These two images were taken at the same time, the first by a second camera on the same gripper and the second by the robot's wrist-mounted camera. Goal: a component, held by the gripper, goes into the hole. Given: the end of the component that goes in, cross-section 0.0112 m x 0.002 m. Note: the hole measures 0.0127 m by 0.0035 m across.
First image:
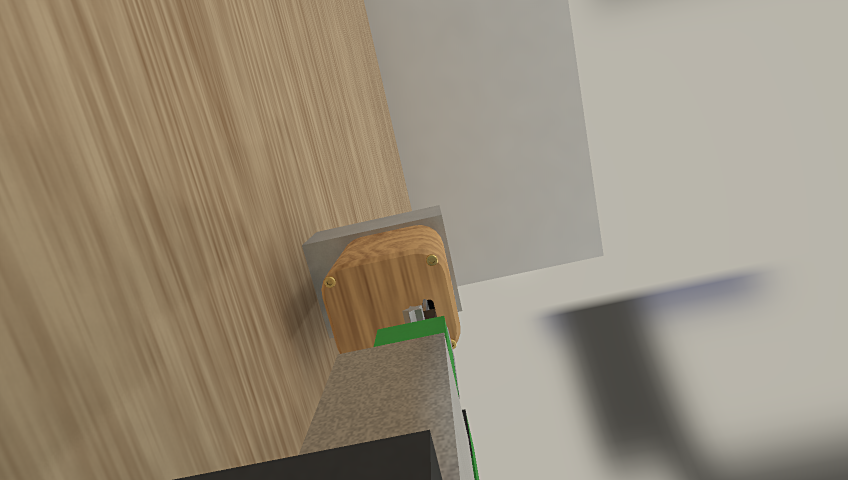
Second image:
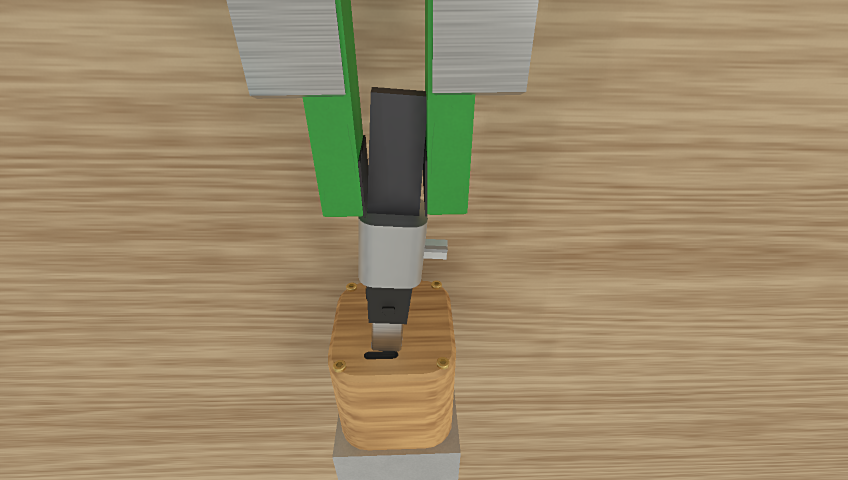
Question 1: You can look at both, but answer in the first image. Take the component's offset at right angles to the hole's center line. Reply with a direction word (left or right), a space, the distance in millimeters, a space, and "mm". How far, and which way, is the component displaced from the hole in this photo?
left 1.8 mm

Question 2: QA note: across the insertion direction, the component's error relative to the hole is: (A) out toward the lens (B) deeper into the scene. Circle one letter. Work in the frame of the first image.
A

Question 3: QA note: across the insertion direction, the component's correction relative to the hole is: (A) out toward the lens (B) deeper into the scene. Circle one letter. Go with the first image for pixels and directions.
B
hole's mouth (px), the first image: (431, 313)
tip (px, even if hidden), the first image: (427, 311)
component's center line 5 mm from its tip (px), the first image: (427, 315)
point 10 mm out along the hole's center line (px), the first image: (432, 324)
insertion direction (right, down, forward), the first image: [0.00, -0.23, 0.97]
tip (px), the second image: (386, 348)
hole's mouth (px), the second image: (381, 355)
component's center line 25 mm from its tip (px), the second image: (388, 299)
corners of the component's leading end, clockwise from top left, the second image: (372, 346), (400, 347), (400, 351), (372, 350)
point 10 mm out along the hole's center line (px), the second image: (379, 336)
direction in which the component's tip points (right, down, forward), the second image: [-0.09, 0.81, 0.59]
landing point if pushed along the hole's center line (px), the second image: (386, 351)
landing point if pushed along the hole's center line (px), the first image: (427, 310)
